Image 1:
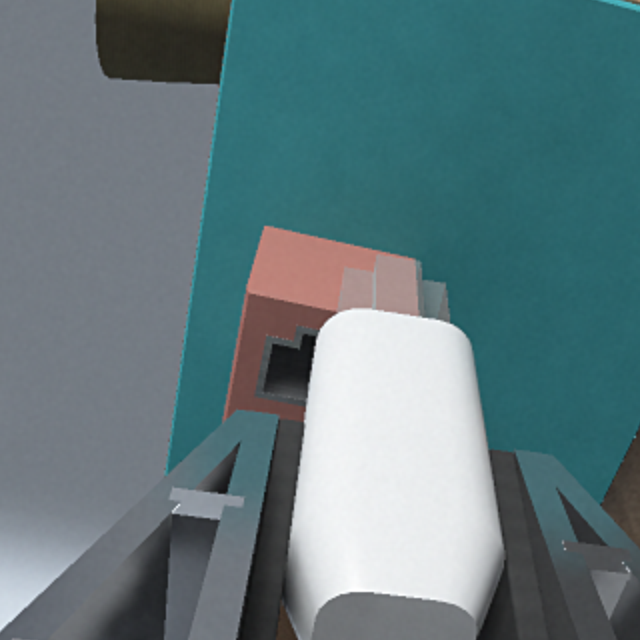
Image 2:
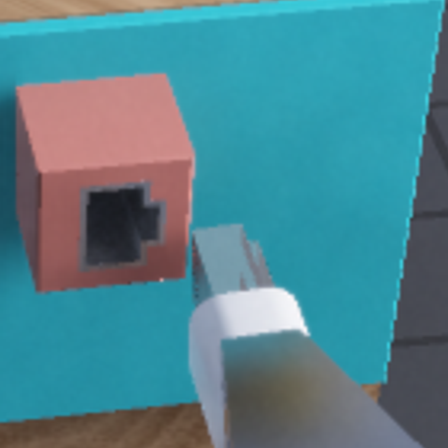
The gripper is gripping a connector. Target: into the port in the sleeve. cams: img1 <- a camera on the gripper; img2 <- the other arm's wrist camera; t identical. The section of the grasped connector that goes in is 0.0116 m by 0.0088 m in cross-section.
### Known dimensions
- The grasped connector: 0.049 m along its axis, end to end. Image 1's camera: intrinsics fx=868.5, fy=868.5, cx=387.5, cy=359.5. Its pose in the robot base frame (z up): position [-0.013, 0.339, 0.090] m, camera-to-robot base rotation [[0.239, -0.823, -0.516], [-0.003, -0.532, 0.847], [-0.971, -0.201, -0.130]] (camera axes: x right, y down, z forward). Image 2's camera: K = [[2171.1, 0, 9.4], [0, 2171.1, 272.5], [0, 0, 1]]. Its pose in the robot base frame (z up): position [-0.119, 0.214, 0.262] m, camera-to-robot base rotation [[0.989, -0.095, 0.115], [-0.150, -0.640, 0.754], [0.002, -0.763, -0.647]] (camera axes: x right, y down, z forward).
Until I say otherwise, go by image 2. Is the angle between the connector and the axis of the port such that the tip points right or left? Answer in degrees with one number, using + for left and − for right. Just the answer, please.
0
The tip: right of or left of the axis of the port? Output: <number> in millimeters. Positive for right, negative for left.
11
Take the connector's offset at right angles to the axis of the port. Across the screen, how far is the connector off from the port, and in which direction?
11 mm to the right
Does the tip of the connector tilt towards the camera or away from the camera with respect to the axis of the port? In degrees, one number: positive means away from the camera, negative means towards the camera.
0
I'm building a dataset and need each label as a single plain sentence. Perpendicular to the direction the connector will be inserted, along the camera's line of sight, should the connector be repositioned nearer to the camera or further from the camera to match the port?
It should be repositioned nearer to the camera.
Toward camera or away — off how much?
10 mm away from the camera.
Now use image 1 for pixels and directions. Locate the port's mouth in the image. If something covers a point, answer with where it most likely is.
(317, 377)
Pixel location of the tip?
(390, 299)
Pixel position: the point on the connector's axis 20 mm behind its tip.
(390, 399)
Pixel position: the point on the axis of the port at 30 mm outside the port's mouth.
(296, 552)
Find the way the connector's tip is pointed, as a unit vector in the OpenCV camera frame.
[0.00, -0.53, 0.84]
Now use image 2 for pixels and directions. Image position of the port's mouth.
(114, 227)
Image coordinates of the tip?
(216, 259)
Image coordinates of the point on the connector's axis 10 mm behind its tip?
(232, 308)
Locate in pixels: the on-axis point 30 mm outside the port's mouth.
(160, 383)
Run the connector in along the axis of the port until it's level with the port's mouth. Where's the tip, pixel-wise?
(213, 252)
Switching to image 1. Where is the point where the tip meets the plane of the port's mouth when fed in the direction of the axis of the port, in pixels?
(390, 293)
